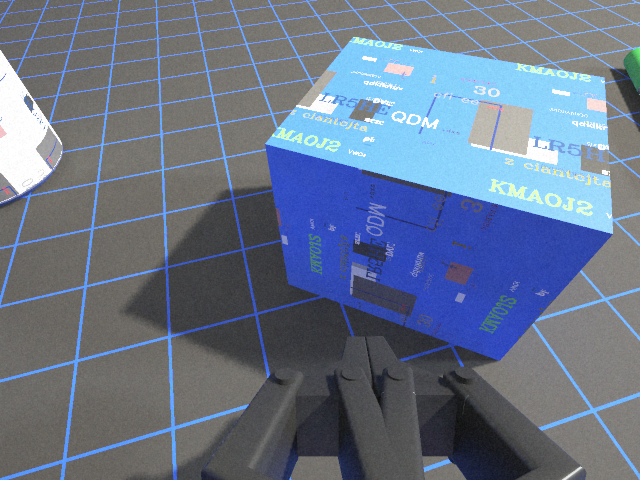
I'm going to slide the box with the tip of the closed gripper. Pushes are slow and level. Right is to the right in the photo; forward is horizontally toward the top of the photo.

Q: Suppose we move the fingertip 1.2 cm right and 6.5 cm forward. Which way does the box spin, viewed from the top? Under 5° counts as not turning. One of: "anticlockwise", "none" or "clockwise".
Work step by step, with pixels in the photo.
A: The push goes from (364, 361) to (382, 198).
In the photo, it goes mostly up.
The center of mass is at (424, 194).
The push's line passes left of the center of mass.
Pushing up, left of the center of mass, turns it clockwise.
Answer: clockwise

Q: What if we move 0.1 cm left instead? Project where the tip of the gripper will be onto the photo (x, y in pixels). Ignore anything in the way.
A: (360, 361)

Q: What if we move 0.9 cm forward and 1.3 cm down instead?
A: (359, 350)

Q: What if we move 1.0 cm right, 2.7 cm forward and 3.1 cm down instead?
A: (379, 324)

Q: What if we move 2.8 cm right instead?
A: (463, 361)

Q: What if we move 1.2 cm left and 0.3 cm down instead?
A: (321, 366)

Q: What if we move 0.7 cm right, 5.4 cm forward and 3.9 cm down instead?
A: (364, 277)
